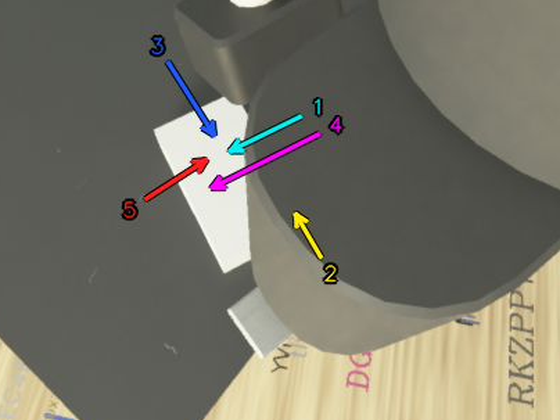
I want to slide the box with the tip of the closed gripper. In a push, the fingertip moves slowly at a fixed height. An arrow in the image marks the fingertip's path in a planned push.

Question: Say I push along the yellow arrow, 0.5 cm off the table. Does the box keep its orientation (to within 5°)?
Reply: No.
